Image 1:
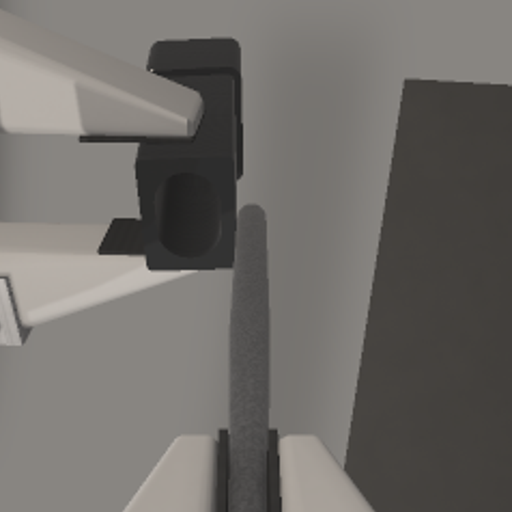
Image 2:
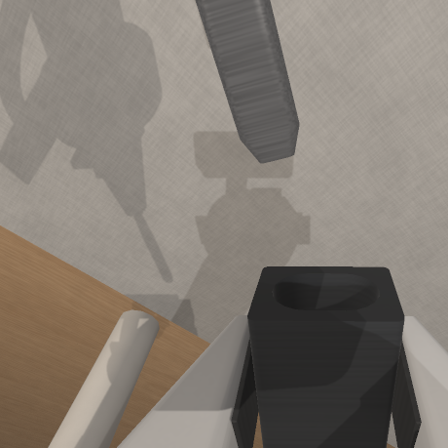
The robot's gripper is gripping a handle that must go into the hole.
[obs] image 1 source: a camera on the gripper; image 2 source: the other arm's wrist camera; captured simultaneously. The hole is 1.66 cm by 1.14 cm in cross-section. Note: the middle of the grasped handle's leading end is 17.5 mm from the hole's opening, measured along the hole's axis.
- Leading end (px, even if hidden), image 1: (251, 227)
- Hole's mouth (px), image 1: (188, 217)
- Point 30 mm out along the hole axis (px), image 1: (179, 320)
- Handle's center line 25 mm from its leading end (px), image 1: (250, 288)
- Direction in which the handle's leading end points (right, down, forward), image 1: [0.06, -0.48, 0.88]
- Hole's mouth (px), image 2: (325, 290)
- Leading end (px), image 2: (277, 158)
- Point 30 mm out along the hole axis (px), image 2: (328, 61)
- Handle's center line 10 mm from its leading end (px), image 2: (257, 87)
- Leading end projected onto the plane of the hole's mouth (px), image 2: (282, 260)
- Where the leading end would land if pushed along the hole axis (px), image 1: (249, 173)

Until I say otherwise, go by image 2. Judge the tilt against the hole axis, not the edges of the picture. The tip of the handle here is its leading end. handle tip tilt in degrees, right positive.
13

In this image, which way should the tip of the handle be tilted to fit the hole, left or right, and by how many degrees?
Left, 13 degrees

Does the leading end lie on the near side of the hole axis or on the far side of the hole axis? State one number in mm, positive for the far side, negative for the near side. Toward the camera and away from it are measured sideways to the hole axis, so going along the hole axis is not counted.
11.3

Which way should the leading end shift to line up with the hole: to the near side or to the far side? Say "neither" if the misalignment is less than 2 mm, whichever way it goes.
Near side

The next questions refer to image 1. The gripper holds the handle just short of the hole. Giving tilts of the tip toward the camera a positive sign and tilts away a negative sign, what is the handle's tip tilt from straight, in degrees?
-13°

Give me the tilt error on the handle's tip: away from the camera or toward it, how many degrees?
Away from the camera, 13°
